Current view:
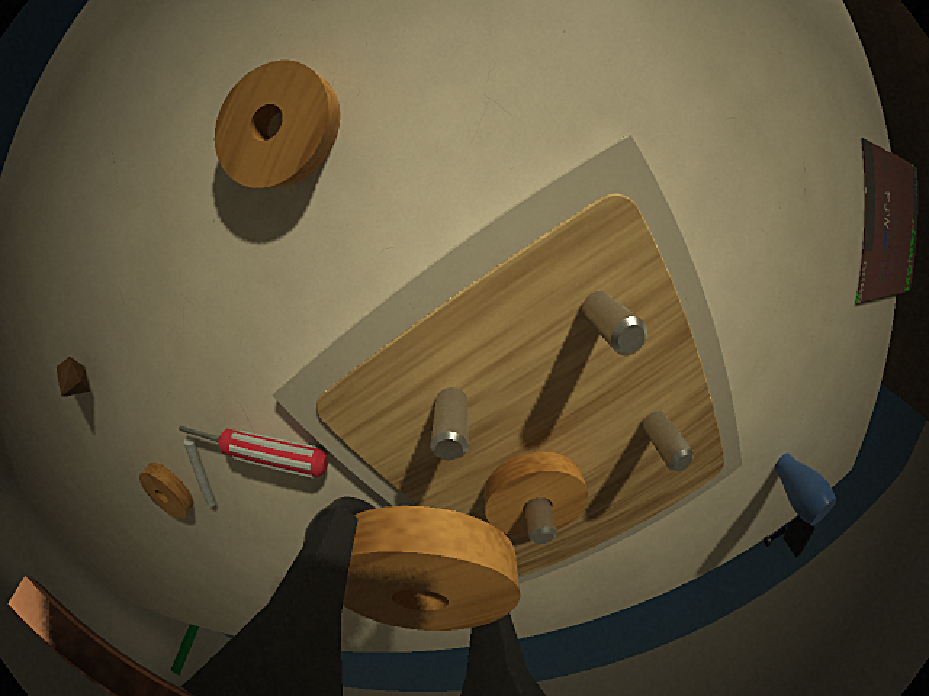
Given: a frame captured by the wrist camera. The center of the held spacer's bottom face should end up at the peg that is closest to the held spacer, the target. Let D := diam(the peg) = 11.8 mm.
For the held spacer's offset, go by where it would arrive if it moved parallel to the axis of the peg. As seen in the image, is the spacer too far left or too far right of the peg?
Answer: Too far left

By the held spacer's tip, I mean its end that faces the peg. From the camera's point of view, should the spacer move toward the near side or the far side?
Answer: Toward the near side.

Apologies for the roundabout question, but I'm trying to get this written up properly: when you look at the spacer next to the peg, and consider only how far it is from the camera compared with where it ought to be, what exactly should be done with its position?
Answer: Move it closer to the camera

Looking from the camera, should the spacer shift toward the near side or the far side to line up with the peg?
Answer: Near side
